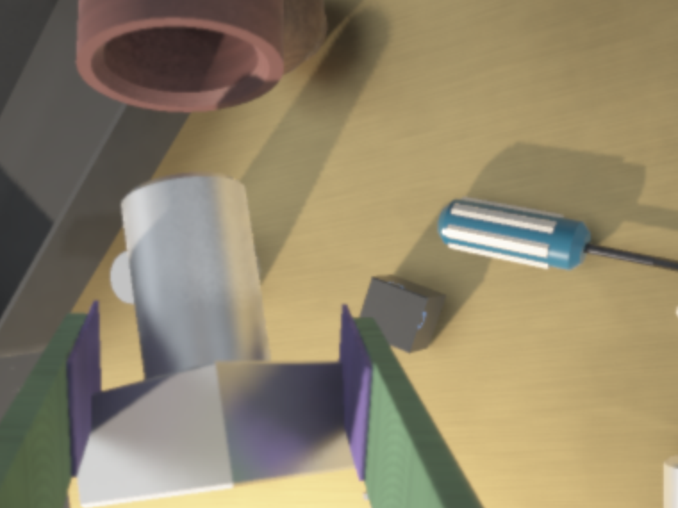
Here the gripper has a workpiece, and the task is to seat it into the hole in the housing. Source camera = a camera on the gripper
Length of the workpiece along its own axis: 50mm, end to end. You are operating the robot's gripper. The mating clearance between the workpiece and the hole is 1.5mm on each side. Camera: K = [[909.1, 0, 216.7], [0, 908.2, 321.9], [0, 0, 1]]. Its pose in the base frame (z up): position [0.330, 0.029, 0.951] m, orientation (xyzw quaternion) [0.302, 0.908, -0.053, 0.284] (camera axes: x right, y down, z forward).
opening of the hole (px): (180, 70)
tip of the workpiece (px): (182, 191)
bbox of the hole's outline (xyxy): [102, 32, 258, 102]
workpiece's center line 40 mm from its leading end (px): (215, 425)
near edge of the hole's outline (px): (181, 32)
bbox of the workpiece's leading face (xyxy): [127, 171, 236, 209]
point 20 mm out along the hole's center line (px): (177, 194)
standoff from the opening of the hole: 14.0 mm
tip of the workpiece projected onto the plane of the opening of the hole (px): (184, 114)
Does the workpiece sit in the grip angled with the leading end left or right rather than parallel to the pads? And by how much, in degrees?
left, 9°
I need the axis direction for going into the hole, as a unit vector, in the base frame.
[-0.49, -0.84, -0.23]
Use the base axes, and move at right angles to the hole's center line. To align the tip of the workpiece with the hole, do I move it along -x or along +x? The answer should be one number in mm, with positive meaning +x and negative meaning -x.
-9.8
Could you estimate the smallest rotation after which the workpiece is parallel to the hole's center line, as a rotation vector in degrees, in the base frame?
[5, -1, -7]
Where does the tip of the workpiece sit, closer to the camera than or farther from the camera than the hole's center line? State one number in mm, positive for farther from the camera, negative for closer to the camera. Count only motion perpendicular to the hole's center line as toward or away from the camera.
16.9
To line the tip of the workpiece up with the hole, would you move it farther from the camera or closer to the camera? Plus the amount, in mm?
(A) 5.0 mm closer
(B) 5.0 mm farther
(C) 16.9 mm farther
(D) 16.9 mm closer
D
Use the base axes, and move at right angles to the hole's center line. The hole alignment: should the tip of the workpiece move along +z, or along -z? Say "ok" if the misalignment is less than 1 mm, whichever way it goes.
+z
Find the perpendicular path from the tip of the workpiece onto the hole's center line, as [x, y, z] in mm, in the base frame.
[-9.8, 2.0, 13.6]
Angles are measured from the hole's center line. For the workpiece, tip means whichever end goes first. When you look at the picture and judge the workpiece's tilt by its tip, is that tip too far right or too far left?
The tip is too far left.
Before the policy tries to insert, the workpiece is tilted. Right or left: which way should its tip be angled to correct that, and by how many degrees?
Right, 9 degrees
